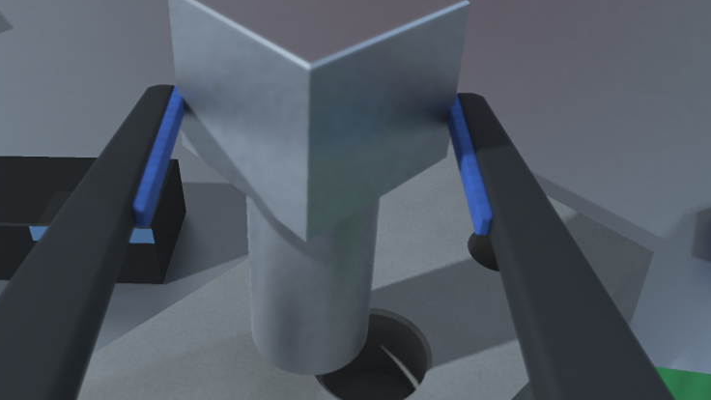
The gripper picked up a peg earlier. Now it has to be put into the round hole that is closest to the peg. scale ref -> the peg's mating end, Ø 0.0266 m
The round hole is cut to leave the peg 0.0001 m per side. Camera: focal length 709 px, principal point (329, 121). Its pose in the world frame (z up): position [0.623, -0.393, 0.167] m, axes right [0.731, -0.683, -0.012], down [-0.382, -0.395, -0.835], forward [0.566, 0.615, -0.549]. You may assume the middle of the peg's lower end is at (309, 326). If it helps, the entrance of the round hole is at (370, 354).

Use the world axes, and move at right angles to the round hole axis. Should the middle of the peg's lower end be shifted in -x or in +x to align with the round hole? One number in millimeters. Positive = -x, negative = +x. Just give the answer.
-10.8

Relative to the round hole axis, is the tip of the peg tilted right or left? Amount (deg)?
left, 3°

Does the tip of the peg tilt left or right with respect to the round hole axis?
left

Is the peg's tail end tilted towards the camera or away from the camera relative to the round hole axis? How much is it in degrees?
0°

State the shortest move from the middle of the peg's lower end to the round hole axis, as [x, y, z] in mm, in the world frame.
[10.8, -9.4, 0.0]

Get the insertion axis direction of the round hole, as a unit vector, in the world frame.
[0.00, 0.00, -1.00]

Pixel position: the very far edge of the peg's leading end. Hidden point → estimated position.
(311, 283)

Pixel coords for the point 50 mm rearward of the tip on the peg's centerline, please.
(314, 149)

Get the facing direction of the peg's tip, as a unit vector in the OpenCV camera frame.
[-0.03, 0.84, 0.55]

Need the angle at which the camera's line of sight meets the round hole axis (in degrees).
39°

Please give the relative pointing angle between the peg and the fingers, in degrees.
90°

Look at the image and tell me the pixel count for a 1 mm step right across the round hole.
4.2

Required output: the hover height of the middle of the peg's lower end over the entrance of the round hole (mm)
10.8 mm

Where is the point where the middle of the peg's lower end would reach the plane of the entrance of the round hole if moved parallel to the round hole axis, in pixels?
(311, 356)
